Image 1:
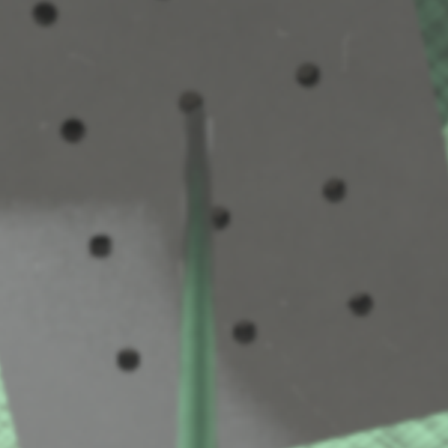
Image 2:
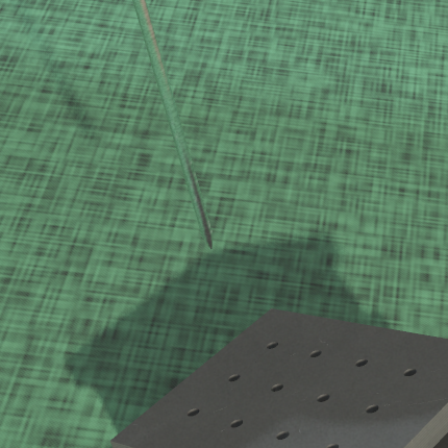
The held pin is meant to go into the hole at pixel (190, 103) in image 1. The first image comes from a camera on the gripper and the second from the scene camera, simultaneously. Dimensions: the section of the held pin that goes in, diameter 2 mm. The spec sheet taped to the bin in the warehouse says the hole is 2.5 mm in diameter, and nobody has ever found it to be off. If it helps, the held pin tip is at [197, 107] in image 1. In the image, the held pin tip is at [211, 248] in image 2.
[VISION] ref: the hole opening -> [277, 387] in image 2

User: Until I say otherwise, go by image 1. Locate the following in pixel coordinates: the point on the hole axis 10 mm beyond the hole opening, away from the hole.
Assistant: [195, 125]

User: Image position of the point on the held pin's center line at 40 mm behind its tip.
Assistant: [197, 402]

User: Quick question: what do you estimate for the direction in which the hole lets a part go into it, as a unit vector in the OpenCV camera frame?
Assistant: [-0.04, -0.07, 1.00]

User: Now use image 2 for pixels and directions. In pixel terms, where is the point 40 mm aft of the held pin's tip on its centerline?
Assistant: [155, 57]

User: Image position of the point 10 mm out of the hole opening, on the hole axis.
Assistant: [261, 343]

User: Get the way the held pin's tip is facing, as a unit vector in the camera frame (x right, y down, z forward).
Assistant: [0.16, 0.79, 0.59]

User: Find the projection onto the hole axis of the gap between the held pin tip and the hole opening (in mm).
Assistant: 29 mm

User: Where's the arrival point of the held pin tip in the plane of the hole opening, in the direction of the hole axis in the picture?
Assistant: [258, 380]

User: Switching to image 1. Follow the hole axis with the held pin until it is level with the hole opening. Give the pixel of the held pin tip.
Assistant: [184, 44]

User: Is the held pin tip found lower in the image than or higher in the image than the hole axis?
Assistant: higher

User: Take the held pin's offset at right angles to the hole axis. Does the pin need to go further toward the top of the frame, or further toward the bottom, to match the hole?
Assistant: Further toward the bottom

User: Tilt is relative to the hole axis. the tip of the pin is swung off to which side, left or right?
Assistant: right

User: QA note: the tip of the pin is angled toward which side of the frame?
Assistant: Right

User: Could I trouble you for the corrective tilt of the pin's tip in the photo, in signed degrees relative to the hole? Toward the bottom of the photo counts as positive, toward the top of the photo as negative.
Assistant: +12°

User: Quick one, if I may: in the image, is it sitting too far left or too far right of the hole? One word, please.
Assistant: left

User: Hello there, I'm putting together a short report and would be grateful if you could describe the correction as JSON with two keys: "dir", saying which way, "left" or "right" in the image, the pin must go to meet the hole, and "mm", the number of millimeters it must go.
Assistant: {"dir": "right", "mm": 1}

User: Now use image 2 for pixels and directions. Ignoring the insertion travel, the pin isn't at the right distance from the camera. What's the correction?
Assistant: Bring it closer to the camera.
